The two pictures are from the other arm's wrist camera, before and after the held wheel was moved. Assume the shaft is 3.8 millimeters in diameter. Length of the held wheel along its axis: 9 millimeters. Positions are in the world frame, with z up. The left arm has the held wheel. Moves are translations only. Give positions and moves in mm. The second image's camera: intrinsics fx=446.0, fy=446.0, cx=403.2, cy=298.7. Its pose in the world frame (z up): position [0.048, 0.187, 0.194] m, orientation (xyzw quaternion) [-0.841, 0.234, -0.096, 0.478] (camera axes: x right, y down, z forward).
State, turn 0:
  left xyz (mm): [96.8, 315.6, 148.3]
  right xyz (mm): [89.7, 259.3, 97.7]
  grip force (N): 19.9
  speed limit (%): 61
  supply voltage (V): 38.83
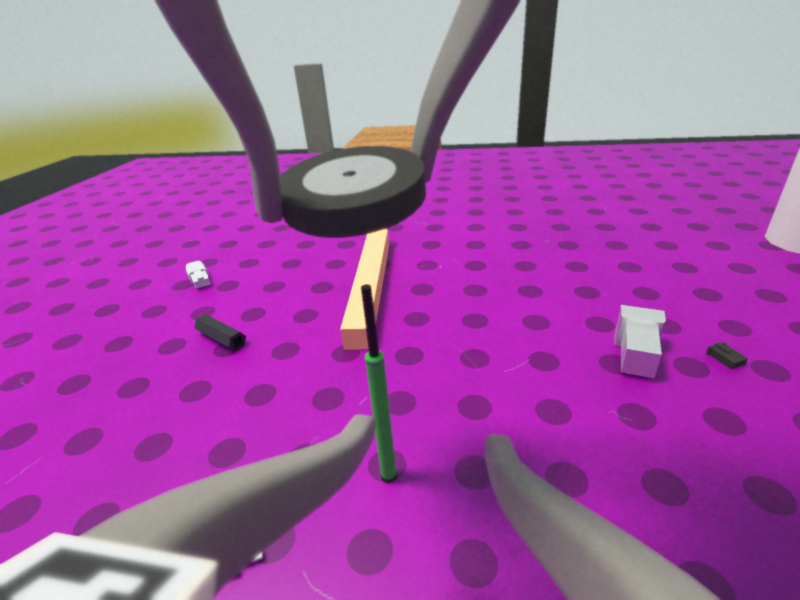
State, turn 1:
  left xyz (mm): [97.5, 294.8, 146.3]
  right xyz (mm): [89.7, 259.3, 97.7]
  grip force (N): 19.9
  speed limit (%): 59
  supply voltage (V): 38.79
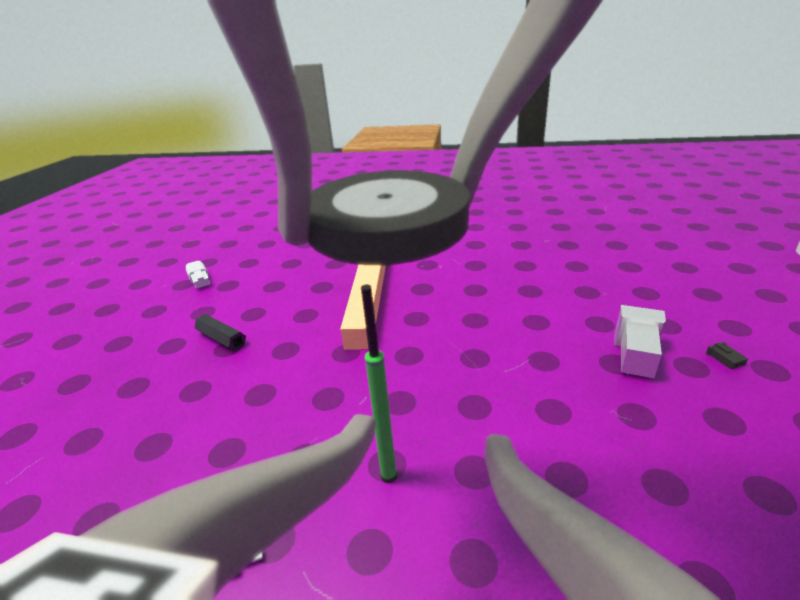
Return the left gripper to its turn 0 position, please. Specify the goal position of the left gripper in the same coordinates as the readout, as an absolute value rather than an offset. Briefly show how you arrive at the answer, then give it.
Now at [97.5, 294.8, 146.3]
Move by [-0.7, 20.8, 2.0]
x: 97.5 - 0.7 = 96.8
y: 294.8 + 20.8 = 315.6
z: 146.3 + 2.0 = 148.3
Final answer: [96.8, 315.6, 148.3]

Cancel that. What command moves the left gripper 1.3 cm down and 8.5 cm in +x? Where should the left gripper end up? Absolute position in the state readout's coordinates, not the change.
[182.5, 294.8, 133.3]
